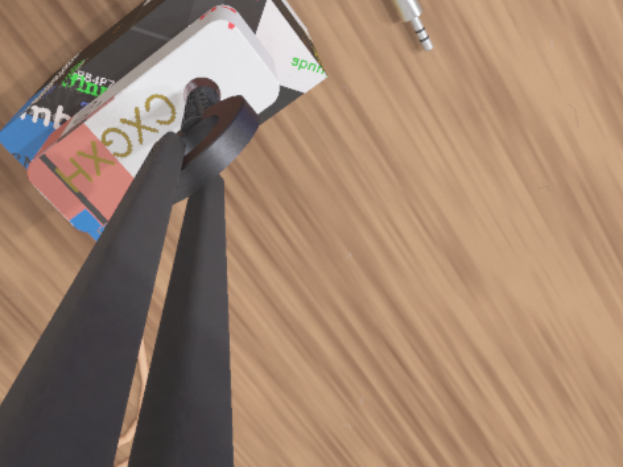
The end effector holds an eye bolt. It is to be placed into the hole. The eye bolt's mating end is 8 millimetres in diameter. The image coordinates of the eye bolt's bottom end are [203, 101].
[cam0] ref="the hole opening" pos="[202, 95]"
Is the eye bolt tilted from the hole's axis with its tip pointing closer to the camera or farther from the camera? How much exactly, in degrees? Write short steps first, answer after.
If it were straight, the eye bolt would be seen about 18° from end-on
It's seen about 17° from end-on
Its tail end leans 18 - 17 = 1° closer to the camera, so its tip points farther from the camera
So: farther, 1°
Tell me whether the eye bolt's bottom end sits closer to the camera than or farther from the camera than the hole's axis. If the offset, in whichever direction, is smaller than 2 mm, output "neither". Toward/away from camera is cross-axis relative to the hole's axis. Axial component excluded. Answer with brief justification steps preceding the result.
Tip at [203, 101], hole at [202, 95]
Gap along the axis ≈ 8.8 mm
Pushed straight in, it lands at [205, 90]
Its miss has a component of 5.1 px closer to the camera
Scale that way ≈ 4.01 px/mm
Offset = 5.1 / 4.01 = 1.3 mm
So: neither
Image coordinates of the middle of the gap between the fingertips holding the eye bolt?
[189, 160]
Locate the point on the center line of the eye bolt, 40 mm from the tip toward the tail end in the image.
[194, 167]
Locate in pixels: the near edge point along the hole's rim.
[204, 77]
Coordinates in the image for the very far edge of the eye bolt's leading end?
[201, 117]
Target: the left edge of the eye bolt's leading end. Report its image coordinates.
[187, 99]
